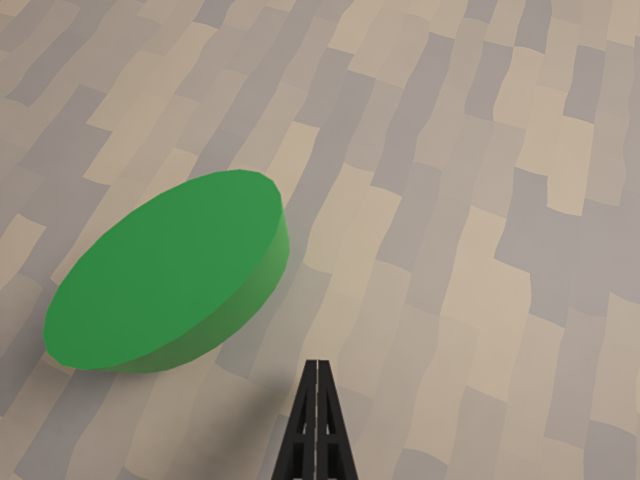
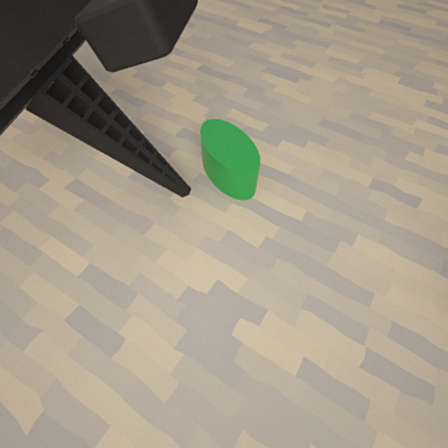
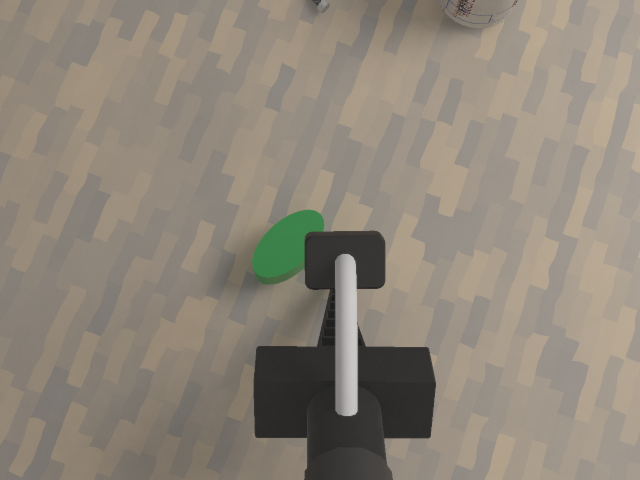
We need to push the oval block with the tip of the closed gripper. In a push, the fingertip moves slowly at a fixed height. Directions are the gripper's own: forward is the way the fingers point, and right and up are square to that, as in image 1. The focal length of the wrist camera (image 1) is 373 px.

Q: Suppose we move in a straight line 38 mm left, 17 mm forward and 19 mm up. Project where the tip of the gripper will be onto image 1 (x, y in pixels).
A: [198, 285]

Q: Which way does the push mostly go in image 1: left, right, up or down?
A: left

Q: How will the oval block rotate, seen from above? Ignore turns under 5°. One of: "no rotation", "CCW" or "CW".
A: no rotation

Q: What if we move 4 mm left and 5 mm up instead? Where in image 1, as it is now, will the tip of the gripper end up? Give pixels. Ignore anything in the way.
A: [304, 356]

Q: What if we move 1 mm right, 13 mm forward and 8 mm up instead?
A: [320, 323]

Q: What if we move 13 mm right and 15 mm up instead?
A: [365, 329]

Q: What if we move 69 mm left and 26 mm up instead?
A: [63, 287]

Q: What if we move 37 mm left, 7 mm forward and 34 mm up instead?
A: [187, 252]
